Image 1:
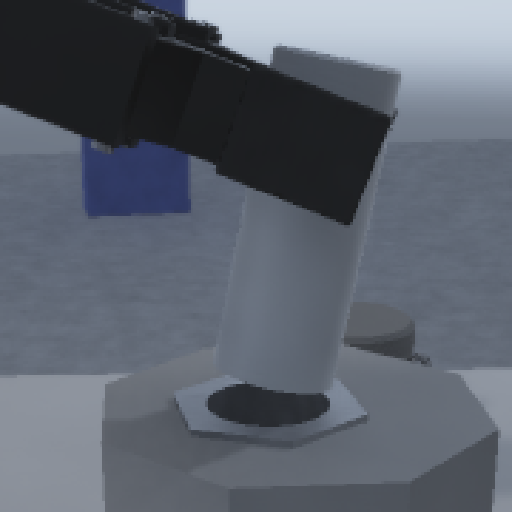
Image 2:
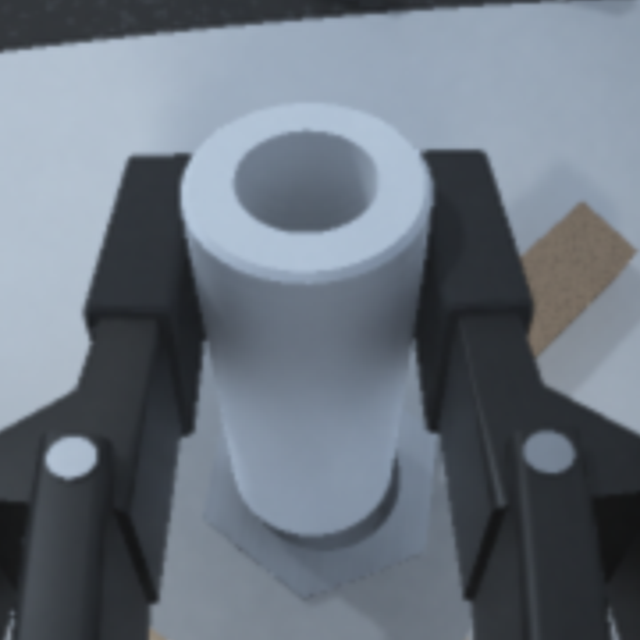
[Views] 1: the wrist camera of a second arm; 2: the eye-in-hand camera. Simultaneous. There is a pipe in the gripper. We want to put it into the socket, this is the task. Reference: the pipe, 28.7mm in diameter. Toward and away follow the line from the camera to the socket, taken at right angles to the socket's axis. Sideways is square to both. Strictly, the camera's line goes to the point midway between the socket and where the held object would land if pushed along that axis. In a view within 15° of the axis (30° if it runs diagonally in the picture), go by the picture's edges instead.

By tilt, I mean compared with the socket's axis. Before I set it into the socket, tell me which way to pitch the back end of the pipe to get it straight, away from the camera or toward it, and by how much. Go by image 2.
Toward the camera by 8°
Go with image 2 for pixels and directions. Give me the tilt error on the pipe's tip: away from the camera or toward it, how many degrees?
Toward the camera, 8°
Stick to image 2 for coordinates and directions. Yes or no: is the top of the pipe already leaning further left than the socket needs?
yes
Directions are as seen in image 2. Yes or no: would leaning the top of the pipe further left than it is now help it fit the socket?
no
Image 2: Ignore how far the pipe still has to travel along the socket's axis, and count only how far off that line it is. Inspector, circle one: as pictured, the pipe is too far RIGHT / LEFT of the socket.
Left
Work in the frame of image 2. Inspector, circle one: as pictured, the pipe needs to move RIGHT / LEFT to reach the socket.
Right
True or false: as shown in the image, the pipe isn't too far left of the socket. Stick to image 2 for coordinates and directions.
False
